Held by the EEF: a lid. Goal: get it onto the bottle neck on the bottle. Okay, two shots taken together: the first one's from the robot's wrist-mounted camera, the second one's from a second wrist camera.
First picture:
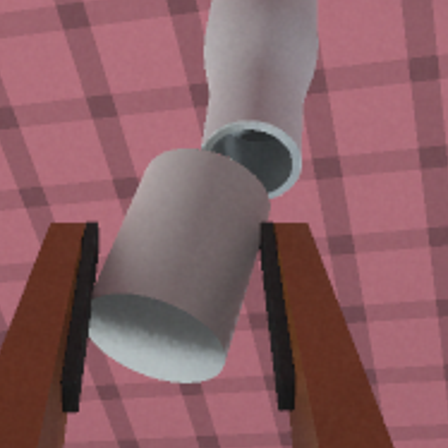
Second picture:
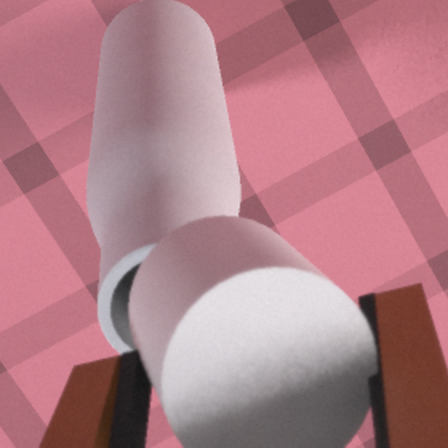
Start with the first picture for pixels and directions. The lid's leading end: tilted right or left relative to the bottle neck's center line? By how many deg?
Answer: Right, 10°
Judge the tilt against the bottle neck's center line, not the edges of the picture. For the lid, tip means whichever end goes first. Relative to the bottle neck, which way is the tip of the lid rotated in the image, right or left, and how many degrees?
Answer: Right, 10 degrees
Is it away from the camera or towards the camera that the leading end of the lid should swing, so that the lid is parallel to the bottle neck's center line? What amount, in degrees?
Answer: Away, 11°
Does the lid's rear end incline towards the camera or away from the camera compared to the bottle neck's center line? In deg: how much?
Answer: Away, 11°
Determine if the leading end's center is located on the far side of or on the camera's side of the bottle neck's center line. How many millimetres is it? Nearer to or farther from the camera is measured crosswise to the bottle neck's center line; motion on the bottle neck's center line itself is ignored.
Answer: Far side, 2.1 mm
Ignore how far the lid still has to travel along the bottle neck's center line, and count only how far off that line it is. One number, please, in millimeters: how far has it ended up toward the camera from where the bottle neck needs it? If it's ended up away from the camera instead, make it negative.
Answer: -2.1 mm
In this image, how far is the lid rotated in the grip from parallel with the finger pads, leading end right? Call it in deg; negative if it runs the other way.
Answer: 17
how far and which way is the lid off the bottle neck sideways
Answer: 6.6 mm left
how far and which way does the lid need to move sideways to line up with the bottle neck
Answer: 6.6 mm right
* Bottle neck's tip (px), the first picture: (250, 163)
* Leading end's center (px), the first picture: (207, 193)
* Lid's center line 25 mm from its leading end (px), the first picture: (159, 321)
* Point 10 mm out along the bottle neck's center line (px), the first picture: (246, 202)
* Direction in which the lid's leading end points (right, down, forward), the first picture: [0.28, -0.63, 0.72]
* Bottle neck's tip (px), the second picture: (168, 308)
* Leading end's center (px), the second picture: (219, 305)
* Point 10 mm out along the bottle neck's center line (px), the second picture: (169, 348)
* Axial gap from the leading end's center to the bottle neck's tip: 6.6 mm
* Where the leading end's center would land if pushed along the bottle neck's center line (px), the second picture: (216, 280)
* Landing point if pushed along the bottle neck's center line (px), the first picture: (210, 168)
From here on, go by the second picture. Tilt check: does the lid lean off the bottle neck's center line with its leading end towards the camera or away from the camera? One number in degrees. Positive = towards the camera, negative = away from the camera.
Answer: -12
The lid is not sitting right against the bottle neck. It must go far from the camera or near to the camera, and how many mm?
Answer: Far from the camera, by 3.1 mm.
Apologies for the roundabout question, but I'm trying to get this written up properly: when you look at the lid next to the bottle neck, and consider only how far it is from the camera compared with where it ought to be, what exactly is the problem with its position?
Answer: It's too close to the camera
